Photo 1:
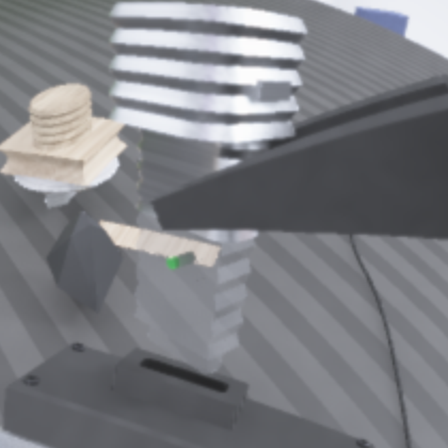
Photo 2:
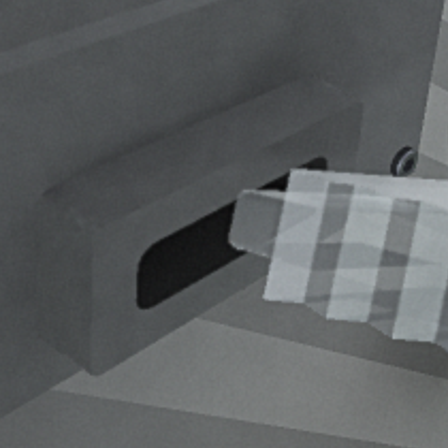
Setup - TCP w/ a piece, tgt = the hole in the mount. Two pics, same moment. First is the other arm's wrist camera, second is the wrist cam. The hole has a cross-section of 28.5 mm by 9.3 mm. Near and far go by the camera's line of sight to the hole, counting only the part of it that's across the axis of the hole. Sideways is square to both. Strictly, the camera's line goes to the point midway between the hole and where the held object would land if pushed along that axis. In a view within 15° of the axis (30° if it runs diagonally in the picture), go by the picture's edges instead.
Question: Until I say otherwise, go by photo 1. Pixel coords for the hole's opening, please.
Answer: (184, 374)
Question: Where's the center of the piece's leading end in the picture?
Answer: (182, 353)
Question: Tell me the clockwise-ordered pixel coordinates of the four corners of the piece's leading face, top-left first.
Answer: (147, 339), (161, 333), (219, 368), (206, 375)
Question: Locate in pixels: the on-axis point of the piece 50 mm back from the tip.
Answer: (197, 191)
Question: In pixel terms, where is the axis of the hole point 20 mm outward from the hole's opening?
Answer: (199, 314)
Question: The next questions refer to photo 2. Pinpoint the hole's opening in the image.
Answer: (239, 228)
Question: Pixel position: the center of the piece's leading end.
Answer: (307, 218)
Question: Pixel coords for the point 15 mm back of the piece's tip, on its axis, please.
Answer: (419, 247)
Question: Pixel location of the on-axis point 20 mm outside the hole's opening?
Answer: (370, 311)
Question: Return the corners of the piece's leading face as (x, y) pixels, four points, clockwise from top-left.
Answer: (239, 189), (375, 196), (365, 242), (227, 244)
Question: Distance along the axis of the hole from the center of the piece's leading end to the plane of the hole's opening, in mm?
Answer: 8.9 mm
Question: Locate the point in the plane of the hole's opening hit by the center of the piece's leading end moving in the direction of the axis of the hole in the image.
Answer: (249, 182)
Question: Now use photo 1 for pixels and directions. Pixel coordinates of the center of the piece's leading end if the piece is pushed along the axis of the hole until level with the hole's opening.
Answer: (176, 380)
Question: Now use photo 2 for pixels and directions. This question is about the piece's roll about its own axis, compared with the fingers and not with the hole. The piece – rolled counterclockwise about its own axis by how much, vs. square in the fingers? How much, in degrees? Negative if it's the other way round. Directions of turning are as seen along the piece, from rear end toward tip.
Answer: -27
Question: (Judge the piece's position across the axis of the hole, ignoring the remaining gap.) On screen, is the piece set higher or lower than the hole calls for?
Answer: higher
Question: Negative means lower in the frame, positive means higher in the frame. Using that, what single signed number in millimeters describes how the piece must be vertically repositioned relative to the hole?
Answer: -5.0 mm
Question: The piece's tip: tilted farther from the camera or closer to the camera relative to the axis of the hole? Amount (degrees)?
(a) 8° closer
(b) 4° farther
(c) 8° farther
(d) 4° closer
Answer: c
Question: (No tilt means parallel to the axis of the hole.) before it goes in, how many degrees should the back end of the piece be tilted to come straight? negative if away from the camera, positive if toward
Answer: -8°
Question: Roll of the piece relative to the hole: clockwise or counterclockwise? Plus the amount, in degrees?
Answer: clockwise, 27°
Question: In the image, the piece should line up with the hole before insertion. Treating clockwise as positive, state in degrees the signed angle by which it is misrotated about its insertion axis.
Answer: +27°
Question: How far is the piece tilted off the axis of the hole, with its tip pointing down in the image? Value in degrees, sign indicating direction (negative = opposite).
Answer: 13
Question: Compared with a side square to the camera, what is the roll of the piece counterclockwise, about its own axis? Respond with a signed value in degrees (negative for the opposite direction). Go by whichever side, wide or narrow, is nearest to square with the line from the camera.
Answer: 9
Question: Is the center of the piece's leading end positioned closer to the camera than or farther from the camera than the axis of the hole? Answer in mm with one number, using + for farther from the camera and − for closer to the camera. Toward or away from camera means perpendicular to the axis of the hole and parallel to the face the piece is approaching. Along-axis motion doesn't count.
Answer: -3.7
